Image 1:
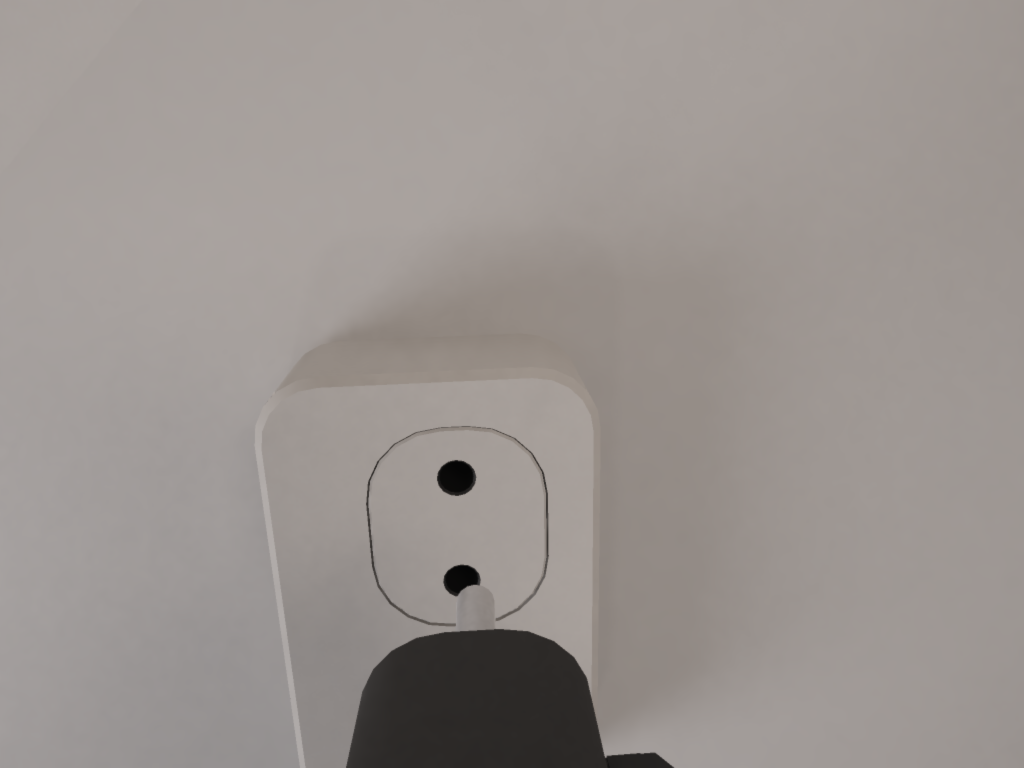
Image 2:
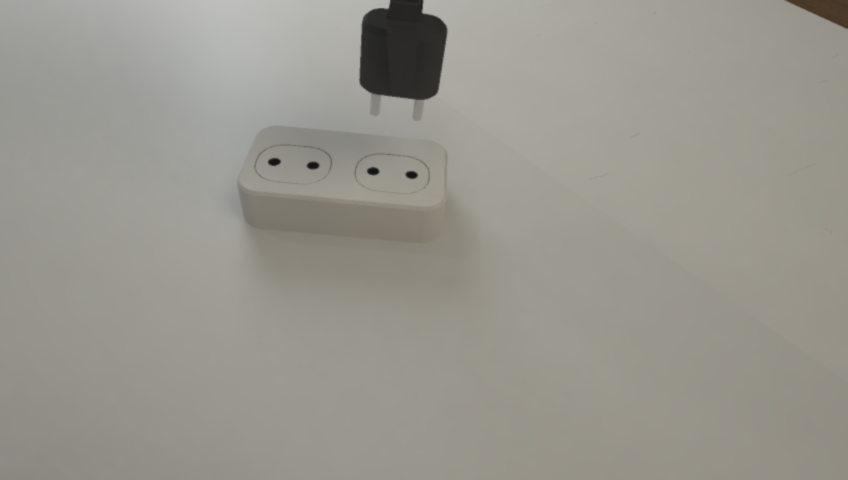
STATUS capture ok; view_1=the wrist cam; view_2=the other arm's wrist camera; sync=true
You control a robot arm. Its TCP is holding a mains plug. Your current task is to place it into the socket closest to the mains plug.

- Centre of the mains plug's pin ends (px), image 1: (479, 668)
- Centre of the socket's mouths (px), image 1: (459, 530)
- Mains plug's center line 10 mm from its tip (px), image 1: (479, 728)
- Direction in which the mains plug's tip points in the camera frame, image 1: [-0.05, -0.27, 0.96]
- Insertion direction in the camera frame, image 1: [-0.07, -0.30, 0.95]
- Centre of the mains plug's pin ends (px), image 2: (396, 116)
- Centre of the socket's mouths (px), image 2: (392, 173)
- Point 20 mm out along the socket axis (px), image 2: (394, 139)
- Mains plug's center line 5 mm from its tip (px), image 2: (397, 106)
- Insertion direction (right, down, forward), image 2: [-0.09, 0.69, 0.72]
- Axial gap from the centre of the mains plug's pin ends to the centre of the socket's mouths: 34.6 mm
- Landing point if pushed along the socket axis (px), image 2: (392, 176)
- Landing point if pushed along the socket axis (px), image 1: (473, 529)
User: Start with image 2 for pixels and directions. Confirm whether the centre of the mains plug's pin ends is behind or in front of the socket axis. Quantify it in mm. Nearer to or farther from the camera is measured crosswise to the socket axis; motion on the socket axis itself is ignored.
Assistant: In front, 2.3 mm
